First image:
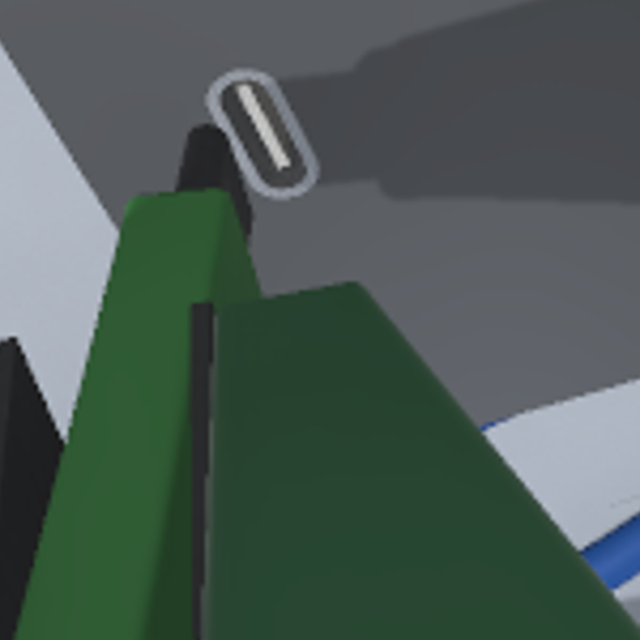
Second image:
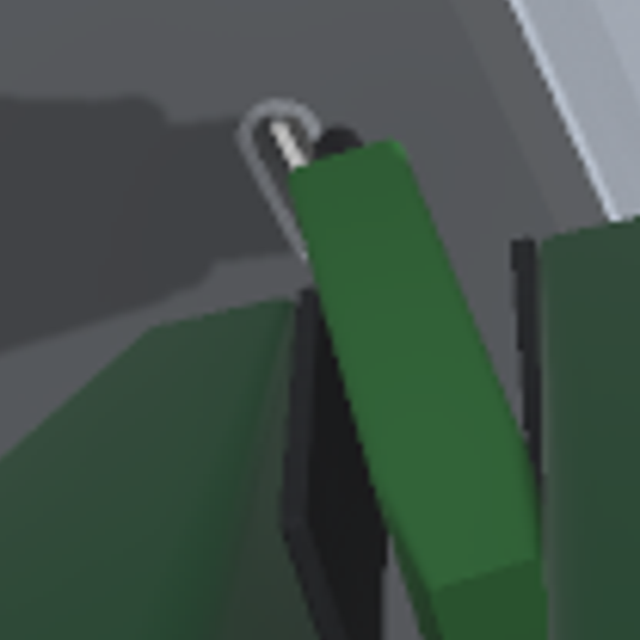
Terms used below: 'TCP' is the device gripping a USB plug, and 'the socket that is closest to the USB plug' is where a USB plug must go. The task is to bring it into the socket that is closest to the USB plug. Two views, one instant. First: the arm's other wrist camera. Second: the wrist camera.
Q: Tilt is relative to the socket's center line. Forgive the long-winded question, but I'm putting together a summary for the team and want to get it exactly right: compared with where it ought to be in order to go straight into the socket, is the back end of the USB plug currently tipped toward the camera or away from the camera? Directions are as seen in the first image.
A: Away
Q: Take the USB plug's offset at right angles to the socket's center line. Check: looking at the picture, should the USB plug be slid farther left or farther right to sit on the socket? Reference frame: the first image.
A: Farther right
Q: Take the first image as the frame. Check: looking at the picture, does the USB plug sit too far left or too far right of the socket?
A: Too far left
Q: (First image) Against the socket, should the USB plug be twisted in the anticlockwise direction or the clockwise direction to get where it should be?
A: anticlockwise
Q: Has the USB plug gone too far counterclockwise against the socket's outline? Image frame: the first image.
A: No
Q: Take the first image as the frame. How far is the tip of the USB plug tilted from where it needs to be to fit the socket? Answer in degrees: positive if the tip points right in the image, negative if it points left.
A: +9°
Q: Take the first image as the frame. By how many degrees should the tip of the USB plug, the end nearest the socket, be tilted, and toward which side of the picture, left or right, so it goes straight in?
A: 9° to the left
